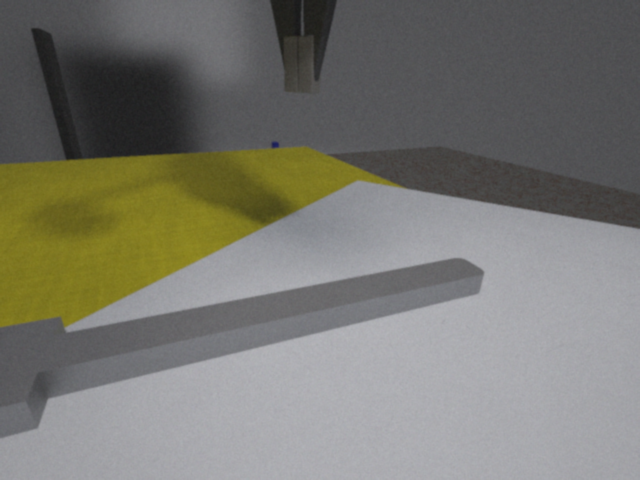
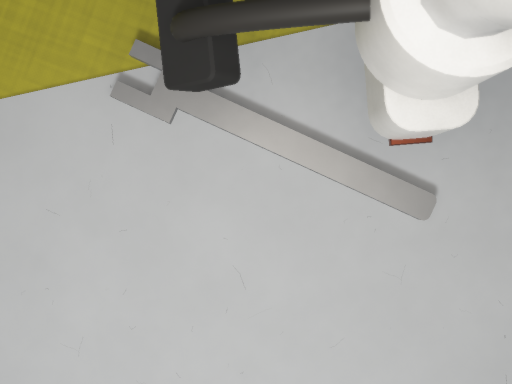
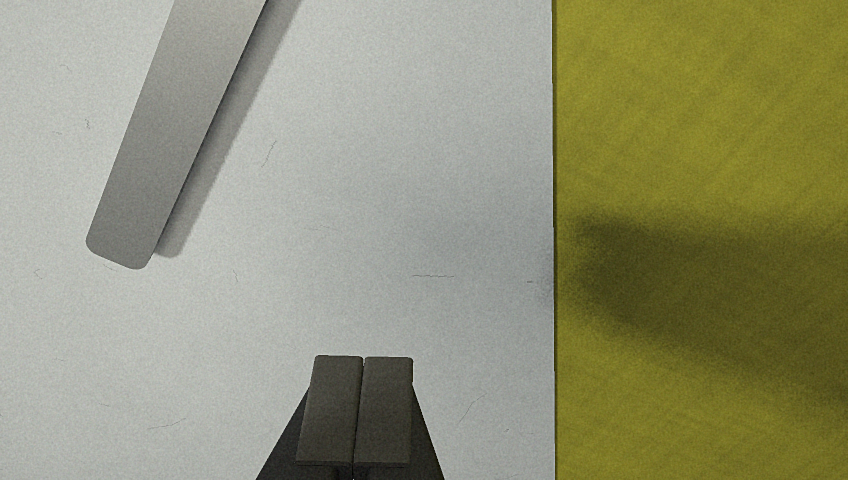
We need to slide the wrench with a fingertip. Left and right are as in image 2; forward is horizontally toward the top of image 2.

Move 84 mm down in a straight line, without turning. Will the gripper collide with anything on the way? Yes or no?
No
